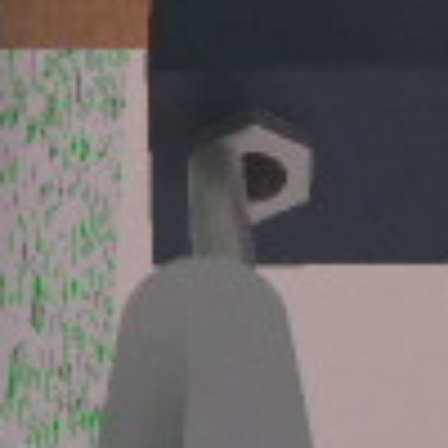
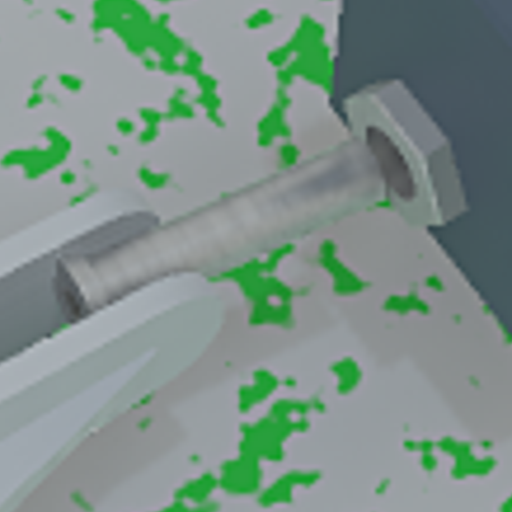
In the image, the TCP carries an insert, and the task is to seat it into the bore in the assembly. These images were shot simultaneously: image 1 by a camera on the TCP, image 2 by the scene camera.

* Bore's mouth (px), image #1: (252, 178)
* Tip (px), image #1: (215, 166)
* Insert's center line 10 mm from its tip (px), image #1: (221, 229)
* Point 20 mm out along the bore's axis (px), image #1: (259, 325)
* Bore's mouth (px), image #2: (390, 163)
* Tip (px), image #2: (367, 168)
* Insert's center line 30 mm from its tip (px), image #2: (104, 288)
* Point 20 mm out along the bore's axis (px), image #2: (223, 262)
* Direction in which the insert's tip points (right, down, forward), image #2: [0.87, -0.41, 0.27]
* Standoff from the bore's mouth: 0.5 mm
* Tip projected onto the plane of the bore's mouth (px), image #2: (371, 166)
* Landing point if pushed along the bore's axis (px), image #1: (215, 162)
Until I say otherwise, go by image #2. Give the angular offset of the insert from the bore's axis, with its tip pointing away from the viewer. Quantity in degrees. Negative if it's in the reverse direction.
+1
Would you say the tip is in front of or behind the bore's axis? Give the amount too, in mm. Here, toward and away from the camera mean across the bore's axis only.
Behind, 5.3 mm
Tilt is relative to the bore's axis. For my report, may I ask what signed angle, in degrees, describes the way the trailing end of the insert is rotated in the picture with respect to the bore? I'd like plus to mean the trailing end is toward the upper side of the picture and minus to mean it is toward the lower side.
+6°
